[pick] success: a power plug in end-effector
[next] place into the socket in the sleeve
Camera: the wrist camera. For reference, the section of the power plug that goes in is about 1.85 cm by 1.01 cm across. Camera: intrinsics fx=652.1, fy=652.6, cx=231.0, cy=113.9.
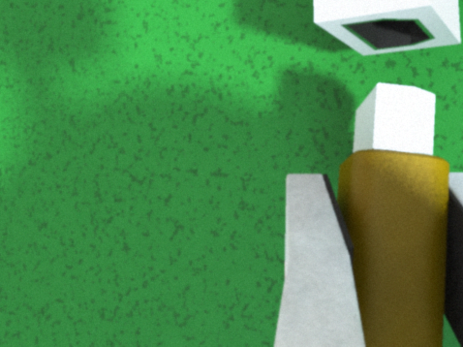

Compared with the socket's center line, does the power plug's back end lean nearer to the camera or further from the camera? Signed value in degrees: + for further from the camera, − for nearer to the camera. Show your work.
If it were straight, the power plug would be seen about 81° from end-on
It's seen about 74° from end-on
Its back end leans 81 - 74 = 7° nearer to the camera, so its tip points further from the camera
Answer: -7
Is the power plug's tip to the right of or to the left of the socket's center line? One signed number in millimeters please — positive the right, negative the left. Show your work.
Tip at x=394, y=100, socket at x=392, y=33
Gap along the axis ≈ 11.9 mm
Pushed straight in, it lands at x=391, y=34
Its miss has a component of 0.5 px to the left
Scale that way ≈ 5.79 px/mm
Offset = 0.5 / 5.79 = 0.1 mm
Answer: -0.1
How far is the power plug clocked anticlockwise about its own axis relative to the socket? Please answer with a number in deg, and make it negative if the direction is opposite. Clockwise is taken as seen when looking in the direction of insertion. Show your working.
Across its tip, its midline runs from x=366, y=96 to x=423, y=103
Matched to the socket, that would run from x=366, y=100 to x=424, y=99
So it's rolled about 28° clockwise
Answer: -28
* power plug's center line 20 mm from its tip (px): x=388, y=214
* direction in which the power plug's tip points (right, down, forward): [0.11, -0.97, 0.23]
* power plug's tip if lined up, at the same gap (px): x=395, y=99
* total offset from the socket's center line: 0.2 mm
